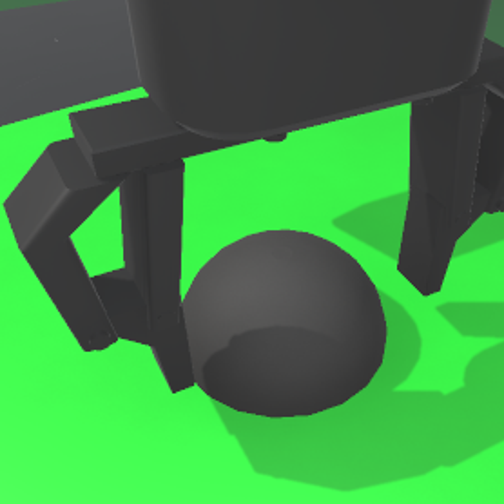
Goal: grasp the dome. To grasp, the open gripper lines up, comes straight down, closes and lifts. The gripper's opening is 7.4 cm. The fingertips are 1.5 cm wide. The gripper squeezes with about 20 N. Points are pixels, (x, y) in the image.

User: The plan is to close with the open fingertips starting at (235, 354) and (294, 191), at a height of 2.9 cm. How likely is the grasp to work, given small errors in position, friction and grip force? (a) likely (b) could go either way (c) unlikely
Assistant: c
